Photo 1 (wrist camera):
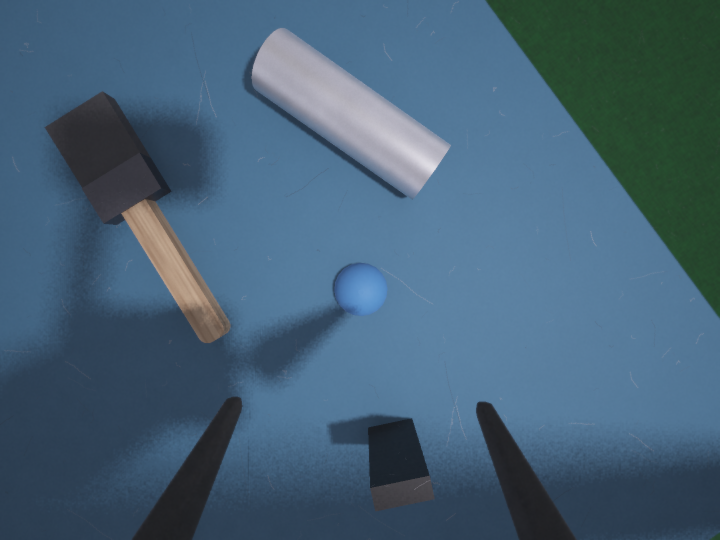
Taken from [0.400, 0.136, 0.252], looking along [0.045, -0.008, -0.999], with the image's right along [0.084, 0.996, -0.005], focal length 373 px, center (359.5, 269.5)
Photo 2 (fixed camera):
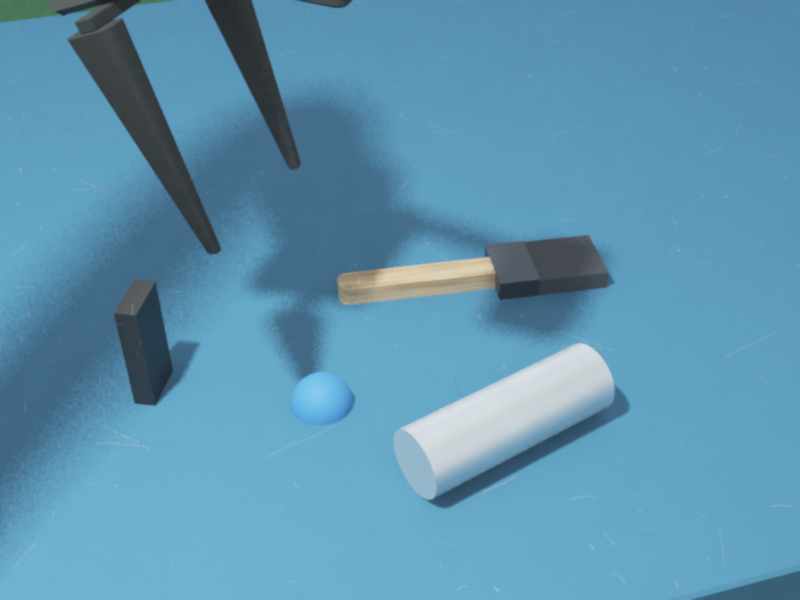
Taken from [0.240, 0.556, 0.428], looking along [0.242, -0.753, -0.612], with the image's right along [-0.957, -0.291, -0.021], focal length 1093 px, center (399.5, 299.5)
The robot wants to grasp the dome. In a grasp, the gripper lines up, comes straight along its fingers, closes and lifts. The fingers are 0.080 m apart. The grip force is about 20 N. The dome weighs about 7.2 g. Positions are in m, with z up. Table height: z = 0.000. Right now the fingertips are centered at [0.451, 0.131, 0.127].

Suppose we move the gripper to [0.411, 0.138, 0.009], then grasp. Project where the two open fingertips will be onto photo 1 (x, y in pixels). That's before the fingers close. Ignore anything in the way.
[305, 268] and [427, 270]

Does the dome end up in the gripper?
No.

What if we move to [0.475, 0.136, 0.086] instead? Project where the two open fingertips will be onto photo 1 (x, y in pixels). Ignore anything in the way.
[288, 416] and [465, 420]

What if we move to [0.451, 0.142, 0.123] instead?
[278, 395] and [506, 400]

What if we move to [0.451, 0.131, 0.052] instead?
[286, 347] and [434, 350]

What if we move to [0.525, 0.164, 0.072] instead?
[358, 498] and [519, 501]

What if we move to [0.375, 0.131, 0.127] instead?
[218, 178] and [460, 182]

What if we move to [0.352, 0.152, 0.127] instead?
[276, 101] and [519, 105]

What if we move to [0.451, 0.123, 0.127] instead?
[218, 404] and [452, 409]

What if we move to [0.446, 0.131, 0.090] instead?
[267, 358] and [450, 361]
